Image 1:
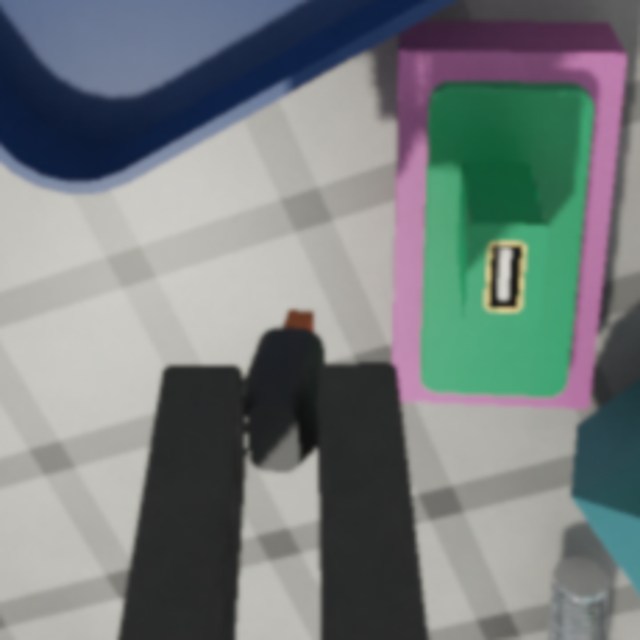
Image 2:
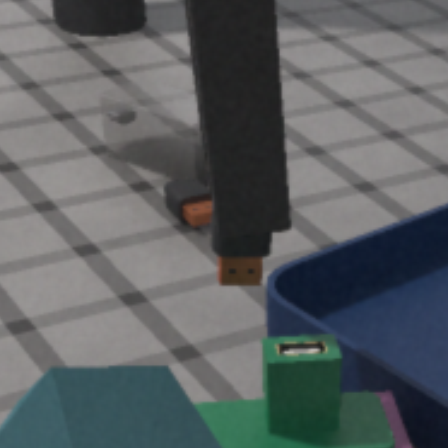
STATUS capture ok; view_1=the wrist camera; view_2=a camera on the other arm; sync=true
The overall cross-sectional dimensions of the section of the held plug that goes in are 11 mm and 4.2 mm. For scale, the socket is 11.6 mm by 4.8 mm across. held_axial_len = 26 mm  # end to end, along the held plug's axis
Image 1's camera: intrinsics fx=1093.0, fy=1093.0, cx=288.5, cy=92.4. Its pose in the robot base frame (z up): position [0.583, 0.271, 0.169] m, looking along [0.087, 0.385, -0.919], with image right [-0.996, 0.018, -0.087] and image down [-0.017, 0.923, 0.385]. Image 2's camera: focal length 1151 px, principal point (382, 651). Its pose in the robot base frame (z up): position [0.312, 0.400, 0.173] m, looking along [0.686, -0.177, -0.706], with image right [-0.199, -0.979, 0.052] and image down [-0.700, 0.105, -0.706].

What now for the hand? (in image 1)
Tilt the held plug's back end 4° right and 5° farther from the camera, pivoting on its tip. Turn it 3° clockwise, as seen from its back end. Shift the held plug 31.6 mm right and 10.6 mm closer to the camera. Then guide it straight in.
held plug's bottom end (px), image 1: (302, 339)
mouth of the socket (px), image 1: (505, 277)
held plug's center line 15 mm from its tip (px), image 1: (286, 393)
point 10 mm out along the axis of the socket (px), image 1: (511, 314)
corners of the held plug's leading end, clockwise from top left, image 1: (287, 308), (314, 309), (317, 370), (291, 369)
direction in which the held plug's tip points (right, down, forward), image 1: [0.17, -0.31, 0.94]
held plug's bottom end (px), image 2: (239, 283)
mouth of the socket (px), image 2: (301, 348)
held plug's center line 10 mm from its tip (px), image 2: (241, 245)
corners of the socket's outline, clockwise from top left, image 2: (276, 344), (323, 341), (326, 351), (279, 354)
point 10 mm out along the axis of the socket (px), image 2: (301, 311)
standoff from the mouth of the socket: 1.7 mm
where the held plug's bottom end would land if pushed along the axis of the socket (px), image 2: (240, 289)
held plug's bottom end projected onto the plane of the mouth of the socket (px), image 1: (303, 333)
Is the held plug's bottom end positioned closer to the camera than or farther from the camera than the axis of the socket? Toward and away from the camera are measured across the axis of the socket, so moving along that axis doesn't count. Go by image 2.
farther
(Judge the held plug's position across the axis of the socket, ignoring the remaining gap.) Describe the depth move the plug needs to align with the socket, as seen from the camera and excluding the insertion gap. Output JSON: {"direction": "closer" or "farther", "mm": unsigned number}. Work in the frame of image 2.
{"direction": "closer", "mm": 29.5}
